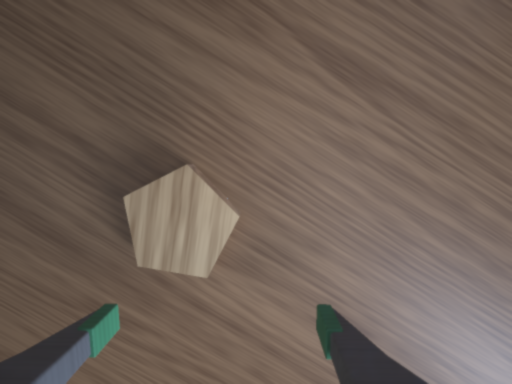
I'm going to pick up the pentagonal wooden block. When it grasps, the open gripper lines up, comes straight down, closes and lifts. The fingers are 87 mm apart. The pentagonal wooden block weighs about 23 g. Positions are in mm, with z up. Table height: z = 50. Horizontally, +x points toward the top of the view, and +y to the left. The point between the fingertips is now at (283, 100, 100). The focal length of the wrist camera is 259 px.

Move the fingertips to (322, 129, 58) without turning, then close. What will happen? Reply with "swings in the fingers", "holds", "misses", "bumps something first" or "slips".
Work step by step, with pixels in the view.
Open fingertips: (106, 210) and (253, 210)
Their height above the table: 8 mm
Way in: clear.
The fingers overlap it by 5 mm from their tips.
Width at the pads: 65 mm
Once gripped, the pads press on it about 5° from head-on.
Weight: about 23 g
Center of mass: (182, 222), 8 mm horizontally from the middle of where it's gripped
The pads can hold that.
Answer: holds

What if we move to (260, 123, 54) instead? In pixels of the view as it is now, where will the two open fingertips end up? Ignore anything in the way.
(126, 306) and (263, 307)

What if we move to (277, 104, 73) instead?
(140, 296) and (297, 296)

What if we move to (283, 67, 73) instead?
(205, 287) and (366, 287)
